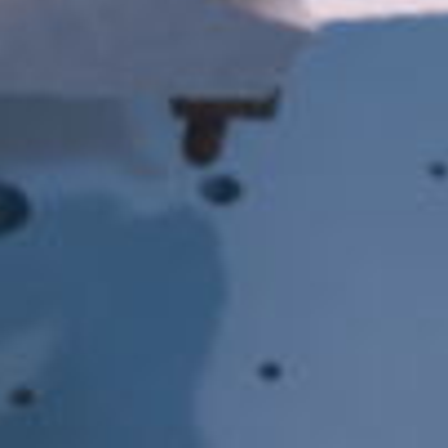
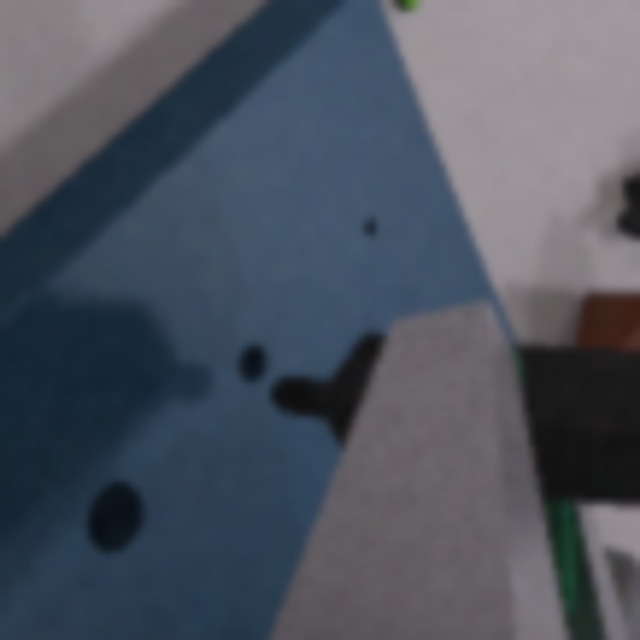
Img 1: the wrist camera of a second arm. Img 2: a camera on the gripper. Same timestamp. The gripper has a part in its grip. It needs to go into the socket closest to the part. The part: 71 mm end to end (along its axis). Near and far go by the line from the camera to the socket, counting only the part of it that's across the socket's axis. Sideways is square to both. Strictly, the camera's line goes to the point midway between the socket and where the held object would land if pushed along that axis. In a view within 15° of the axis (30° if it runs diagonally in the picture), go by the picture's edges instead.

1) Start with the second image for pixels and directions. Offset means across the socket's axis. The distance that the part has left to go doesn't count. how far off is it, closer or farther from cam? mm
closer, 1.3 mm
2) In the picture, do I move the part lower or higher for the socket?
Move it higher in the picture.
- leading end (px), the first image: x=199, y=157
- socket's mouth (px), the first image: x=219, y=189
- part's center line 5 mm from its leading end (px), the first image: x=206, y=121
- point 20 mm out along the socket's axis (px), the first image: x=236, y=51
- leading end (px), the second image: x=279, y=392
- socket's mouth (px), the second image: x=253, y=363
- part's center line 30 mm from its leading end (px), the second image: x=532, y=421
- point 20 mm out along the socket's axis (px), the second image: x=402, y=398
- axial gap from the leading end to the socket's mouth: 0.0056 m
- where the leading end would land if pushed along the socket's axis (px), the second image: x=240, y=382
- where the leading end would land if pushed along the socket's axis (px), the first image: x=195, y=193
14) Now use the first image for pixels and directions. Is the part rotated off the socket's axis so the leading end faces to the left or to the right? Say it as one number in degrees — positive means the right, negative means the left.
-4
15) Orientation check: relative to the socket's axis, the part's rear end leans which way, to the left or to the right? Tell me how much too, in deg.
right, 4 degrees
